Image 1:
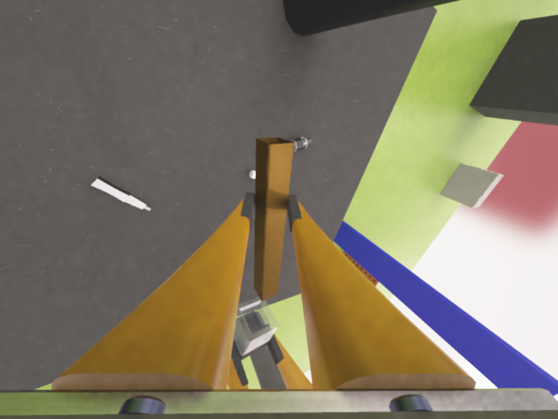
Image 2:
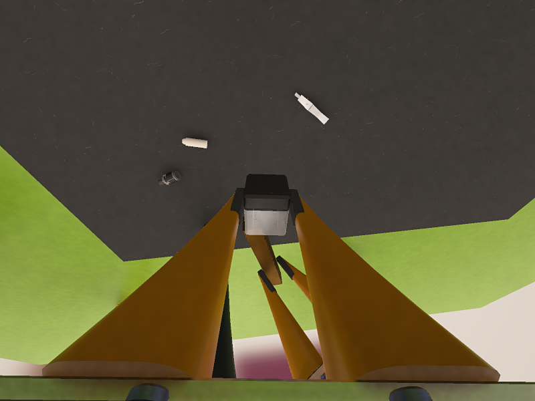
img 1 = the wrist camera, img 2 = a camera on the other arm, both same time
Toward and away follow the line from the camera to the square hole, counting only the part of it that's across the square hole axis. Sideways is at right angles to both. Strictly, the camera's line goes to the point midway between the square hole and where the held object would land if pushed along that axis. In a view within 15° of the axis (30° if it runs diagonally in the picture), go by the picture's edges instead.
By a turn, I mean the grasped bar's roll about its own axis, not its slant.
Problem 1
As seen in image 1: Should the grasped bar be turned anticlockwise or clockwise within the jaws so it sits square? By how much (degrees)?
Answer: Clockwise, 30°

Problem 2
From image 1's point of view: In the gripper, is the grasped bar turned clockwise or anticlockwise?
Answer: Anticlockwise

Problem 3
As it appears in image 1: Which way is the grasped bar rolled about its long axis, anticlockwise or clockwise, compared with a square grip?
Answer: Anticlockwise
